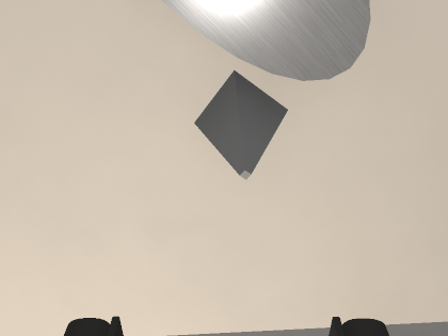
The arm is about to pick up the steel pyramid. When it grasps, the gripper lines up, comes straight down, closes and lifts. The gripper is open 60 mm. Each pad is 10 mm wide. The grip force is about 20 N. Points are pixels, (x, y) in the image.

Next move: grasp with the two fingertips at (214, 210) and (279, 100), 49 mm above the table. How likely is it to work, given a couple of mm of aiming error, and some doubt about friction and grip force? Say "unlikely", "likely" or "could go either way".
likely
